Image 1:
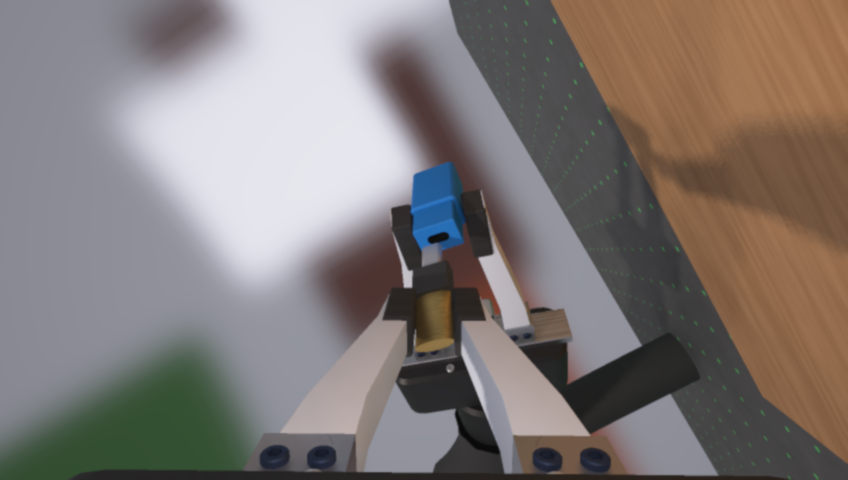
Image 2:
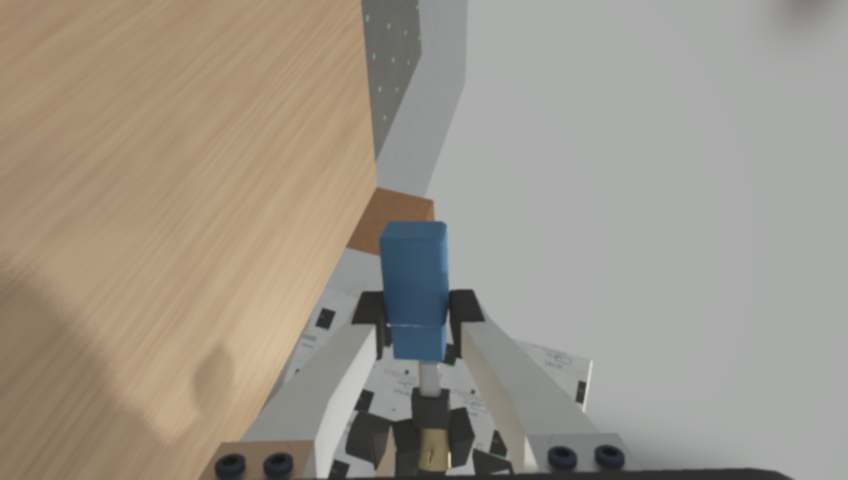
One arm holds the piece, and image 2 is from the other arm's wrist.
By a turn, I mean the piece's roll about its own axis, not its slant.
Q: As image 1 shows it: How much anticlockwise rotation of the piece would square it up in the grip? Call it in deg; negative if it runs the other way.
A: -21
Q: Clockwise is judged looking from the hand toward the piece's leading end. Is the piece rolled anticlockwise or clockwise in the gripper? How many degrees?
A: anticlockwise, 21°
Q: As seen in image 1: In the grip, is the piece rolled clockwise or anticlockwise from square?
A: anticlockwise
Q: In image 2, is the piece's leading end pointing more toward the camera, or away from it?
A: toward
